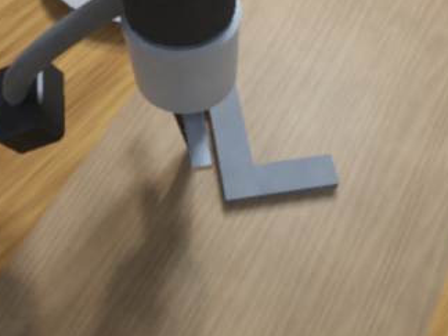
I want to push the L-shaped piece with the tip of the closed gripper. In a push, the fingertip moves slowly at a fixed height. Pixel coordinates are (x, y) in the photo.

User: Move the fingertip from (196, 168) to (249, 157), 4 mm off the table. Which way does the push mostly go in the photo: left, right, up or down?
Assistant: right

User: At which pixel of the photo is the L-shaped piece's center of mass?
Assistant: (254, 154)

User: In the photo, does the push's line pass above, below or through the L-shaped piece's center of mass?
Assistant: Through it

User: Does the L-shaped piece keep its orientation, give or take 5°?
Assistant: Yes.
